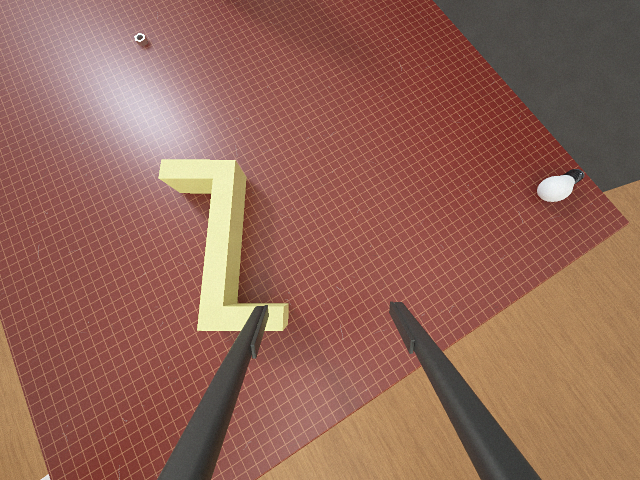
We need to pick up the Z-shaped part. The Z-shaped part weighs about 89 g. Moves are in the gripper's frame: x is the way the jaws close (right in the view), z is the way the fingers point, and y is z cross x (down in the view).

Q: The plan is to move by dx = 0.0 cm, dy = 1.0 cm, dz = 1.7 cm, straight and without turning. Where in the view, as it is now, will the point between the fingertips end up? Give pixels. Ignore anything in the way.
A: [327, 305]

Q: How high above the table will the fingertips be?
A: 2.3 cm

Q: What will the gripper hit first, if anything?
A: The Z-shaped part

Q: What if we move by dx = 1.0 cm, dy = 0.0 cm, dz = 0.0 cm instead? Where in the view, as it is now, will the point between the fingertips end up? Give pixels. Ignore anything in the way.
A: [345, 307]

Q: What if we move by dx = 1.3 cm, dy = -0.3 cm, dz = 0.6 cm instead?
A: [347, 298]
